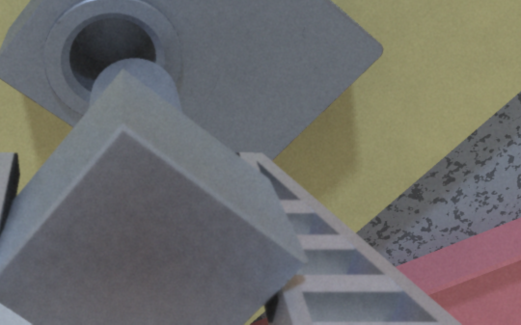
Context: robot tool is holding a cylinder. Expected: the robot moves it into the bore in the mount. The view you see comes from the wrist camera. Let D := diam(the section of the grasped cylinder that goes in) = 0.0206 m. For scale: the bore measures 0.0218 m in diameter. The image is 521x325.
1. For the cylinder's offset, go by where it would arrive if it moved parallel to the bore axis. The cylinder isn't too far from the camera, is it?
Yes, it is.
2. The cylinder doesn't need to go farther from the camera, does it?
No, it doesn't.
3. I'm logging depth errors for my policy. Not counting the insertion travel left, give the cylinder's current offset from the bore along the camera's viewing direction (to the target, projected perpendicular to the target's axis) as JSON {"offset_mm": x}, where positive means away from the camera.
{"offset_mm": 6}
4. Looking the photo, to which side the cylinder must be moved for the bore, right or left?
Left
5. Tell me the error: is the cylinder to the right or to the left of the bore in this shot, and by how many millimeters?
To the right, 5 millimeters
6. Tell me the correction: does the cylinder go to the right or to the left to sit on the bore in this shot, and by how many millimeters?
To the left, 5 millimeters
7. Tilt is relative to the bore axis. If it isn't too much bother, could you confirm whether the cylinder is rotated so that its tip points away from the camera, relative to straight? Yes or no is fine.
Yes
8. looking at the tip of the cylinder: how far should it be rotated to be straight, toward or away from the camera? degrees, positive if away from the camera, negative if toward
-7°
